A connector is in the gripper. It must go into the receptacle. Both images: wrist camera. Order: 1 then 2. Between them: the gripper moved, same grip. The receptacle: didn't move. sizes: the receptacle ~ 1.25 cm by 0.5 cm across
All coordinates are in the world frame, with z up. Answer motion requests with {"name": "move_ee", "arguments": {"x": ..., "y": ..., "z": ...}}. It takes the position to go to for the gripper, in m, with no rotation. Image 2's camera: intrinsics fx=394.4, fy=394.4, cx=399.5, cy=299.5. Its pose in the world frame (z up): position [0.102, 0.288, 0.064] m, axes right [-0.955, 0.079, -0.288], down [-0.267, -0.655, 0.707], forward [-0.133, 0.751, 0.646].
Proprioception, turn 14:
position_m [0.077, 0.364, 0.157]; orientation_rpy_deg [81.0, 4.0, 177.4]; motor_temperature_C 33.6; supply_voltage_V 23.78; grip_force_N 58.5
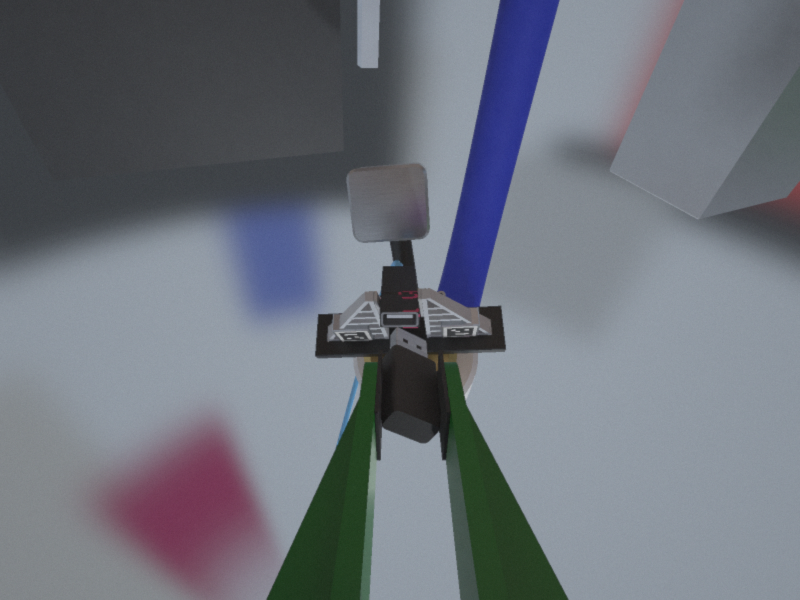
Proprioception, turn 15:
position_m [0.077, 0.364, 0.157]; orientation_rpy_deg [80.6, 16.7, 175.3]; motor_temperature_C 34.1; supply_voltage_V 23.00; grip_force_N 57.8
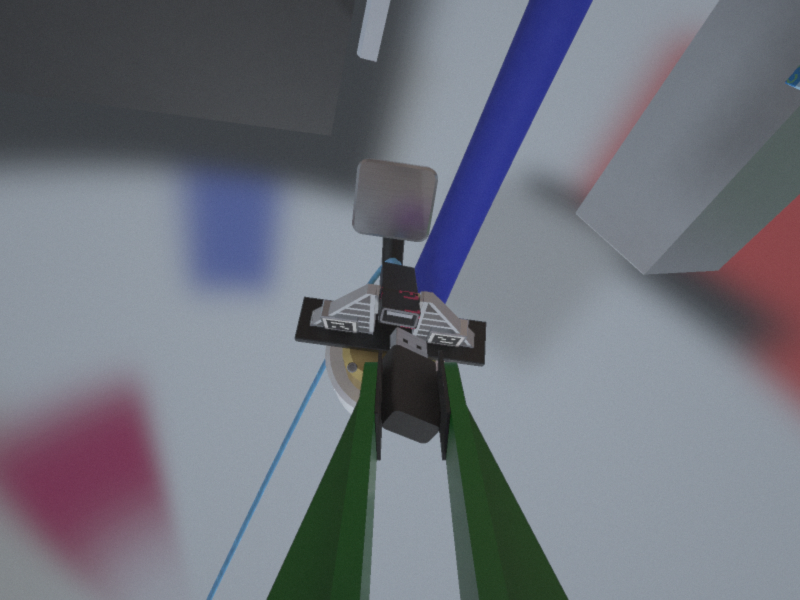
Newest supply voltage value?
23.00 V
